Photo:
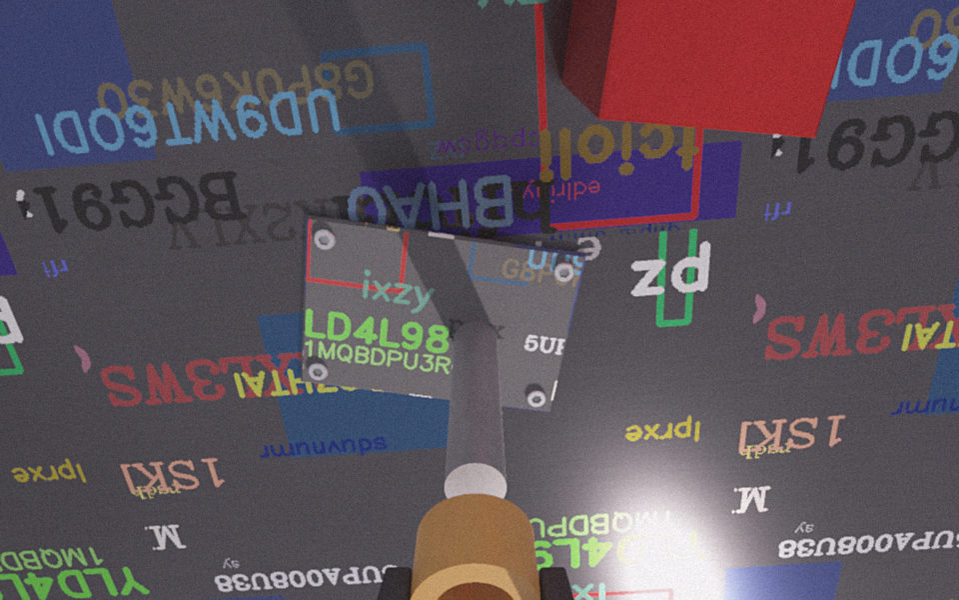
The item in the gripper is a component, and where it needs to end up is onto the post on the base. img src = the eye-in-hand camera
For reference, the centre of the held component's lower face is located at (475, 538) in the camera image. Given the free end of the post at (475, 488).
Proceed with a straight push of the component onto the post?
No. Shift the component 2 mm toward the camera. Then guide it straight on.
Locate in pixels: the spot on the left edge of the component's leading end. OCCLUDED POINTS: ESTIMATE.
(417, 538)
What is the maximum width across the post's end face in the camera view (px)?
62 px
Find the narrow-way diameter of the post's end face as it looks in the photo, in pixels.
49 px
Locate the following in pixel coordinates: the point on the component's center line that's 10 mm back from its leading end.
(475, 580)
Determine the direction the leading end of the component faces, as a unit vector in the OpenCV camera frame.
[0.00, -0.42, 0.91]
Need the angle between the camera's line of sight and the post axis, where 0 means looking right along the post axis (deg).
41°
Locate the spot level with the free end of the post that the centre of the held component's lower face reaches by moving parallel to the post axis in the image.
(475, 494)
